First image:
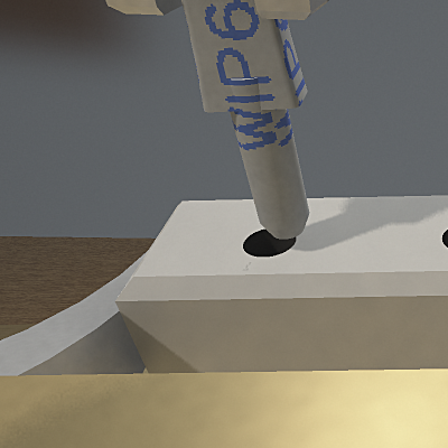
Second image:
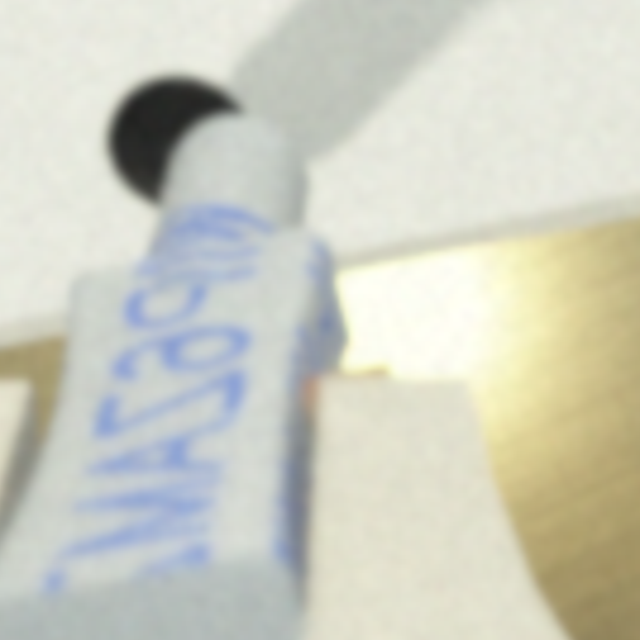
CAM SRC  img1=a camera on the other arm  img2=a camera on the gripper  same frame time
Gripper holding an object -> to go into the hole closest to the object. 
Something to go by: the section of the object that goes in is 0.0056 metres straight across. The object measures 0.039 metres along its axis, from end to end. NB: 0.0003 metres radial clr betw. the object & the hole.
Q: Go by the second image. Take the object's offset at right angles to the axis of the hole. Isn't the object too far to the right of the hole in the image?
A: Yes
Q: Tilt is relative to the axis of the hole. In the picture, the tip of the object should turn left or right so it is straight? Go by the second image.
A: left
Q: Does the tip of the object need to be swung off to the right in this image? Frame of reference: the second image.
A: No.
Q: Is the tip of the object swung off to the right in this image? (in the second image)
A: Yes.
